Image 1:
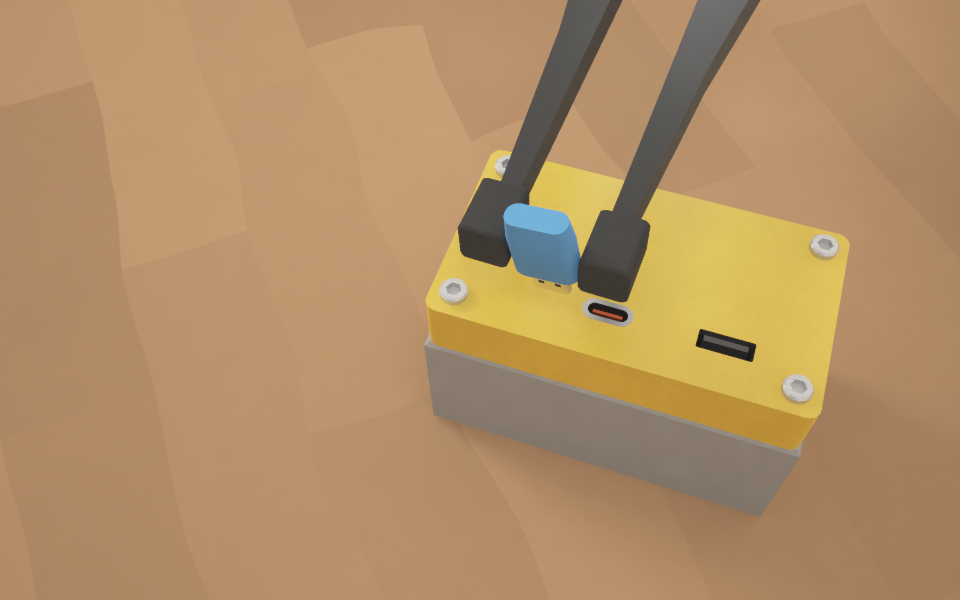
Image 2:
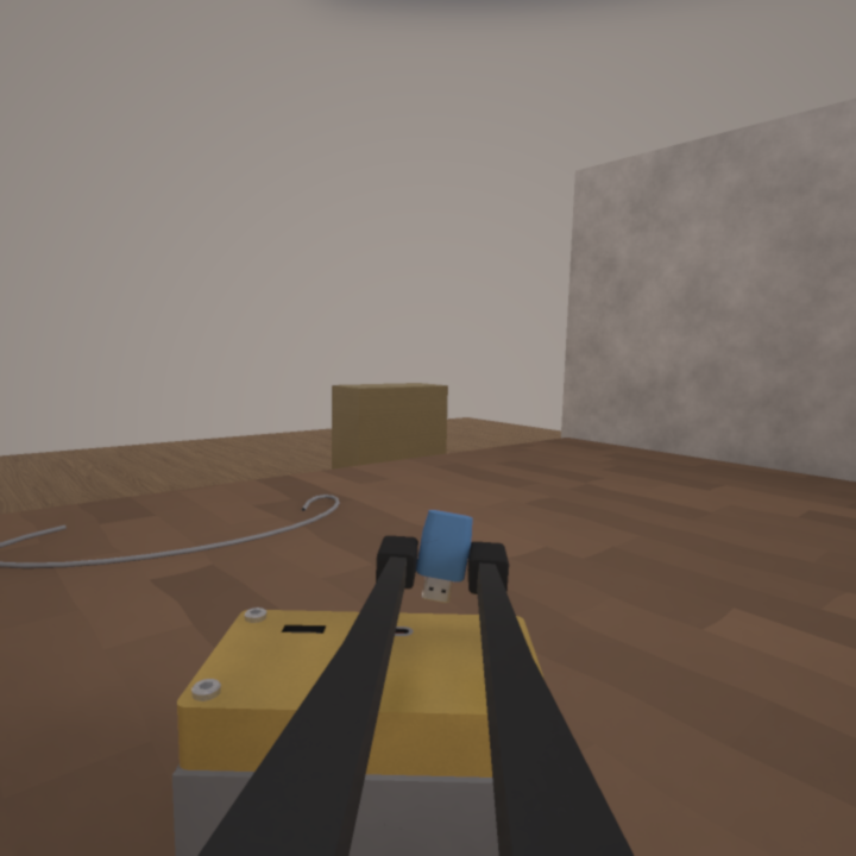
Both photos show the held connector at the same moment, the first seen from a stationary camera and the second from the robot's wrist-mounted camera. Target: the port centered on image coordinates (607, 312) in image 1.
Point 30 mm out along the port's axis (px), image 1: (622, 228)
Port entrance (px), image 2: (393, 631)
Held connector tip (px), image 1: (553, 286)
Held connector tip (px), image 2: (435, 599)
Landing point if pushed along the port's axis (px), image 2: (434, 627)
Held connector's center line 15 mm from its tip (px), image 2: (444, 549)
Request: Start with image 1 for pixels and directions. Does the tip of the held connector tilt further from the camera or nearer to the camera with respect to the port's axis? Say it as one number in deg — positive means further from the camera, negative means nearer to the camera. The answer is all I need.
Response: 4.7
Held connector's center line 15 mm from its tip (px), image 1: (543, 248)
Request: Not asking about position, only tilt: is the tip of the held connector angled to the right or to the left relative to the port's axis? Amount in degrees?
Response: 9.6° right
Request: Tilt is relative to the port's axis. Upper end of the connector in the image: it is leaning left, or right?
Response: left
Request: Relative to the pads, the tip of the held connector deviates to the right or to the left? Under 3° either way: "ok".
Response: Right
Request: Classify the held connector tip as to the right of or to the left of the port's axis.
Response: Left
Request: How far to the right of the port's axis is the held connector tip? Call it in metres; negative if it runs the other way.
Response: -0.0122
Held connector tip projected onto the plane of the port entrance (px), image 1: (551, 308)
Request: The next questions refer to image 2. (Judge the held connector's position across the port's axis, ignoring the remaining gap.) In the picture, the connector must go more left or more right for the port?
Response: More left
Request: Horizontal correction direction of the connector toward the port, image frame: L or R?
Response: L
